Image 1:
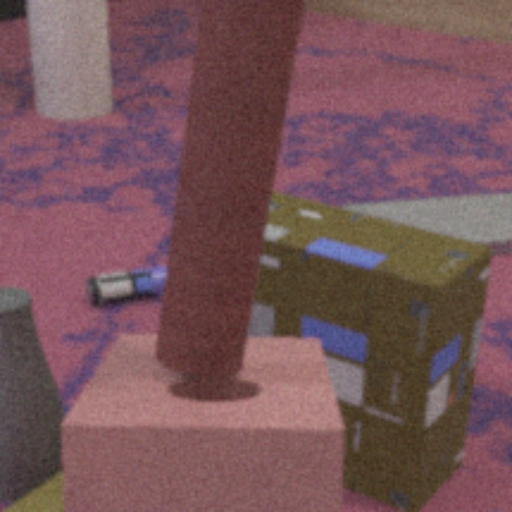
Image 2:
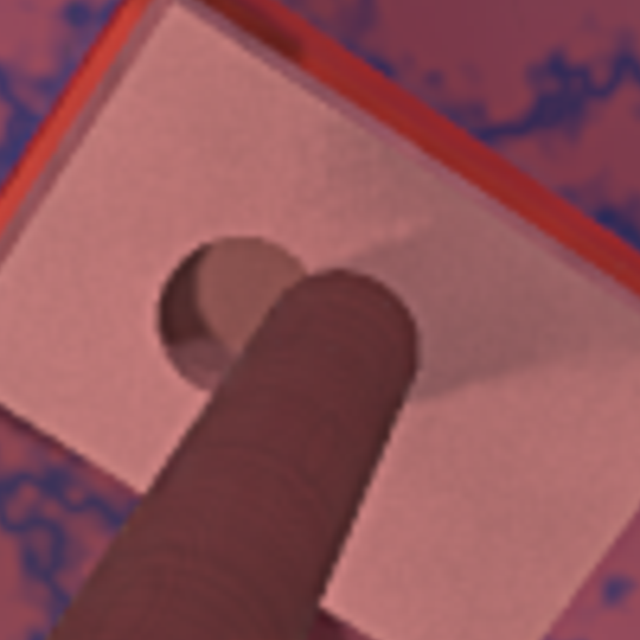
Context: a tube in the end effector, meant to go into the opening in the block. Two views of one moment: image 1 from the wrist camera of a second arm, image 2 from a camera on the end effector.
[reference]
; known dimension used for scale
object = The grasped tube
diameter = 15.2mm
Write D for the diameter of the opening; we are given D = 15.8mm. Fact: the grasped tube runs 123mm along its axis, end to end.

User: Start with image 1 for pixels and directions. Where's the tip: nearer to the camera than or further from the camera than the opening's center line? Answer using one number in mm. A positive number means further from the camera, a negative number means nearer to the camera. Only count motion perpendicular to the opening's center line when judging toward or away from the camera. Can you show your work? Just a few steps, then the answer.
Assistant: Image 1: tip at (198, 359), opening at (215, 389)
Image 2: tip at (339, 349), opening at (239, 318)
Let g be the gap along the axis, d the offset away from image 1's camera, and s the offset to the right in image 1
s ≈ -2.7 mm
In image 1 it looks 5.1 mm out along the axis: 0.97 g + 0.25 d = 5.1
In image 2 it looks 8.4 mm across the axis (right is positive): 0.7 d - 0.71 s = 8.4
Solving: g = 2.9 mm, d = 9.3 mm
Final answer: +9.3

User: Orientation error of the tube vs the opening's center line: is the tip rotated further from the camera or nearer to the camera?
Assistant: Further

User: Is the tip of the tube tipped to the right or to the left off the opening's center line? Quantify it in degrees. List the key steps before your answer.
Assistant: Tip at (198, 359)
50 mm back along its center line: (244, 57)
If it were straight, that would be at (200, 52)
The difference has a component of 44.1 px to the right
At about 6.42 px/mm, that's 44.1 / 6.42 = 6.9 mm
Its back end leans asin(6.9 / 50) = 8° that way, so its tip points to the left
Final answer: Left, 8 deg

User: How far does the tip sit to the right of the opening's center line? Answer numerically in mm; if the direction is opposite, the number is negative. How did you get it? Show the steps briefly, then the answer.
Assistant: Tip at (198, 359), opening at (215, 389)
Gap along the axis ≈ 2.9 mm
Pushed straight in, it lands at (198, 376)
Its miss has a component of 16.2 px to the left
Scale that way ≈ 5.96 px/mm
Offset = 16.2 / 5.96 = 2.7 mm
Final answer: -2.7
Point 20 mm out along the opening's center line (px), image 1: (215, 267)
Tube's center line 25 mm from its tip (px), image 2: (301, 420)
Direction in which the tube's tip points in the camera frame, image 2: [0.21, -0.32, 0.92]
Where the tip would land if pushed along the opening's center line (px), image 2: (337, 342)
